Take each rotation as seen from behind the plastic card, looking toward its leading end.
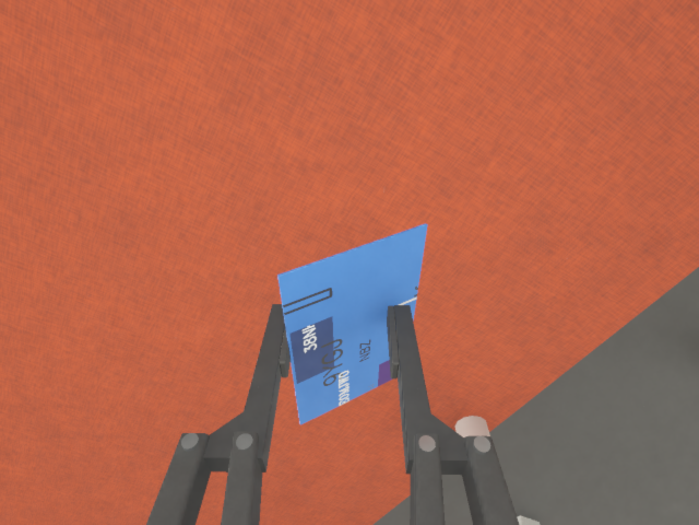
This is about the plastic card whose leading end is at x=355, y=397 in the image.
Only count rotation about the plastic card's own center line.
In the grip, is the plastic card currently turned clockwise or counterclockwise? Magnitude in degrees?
Counterclockwise, 30 deg
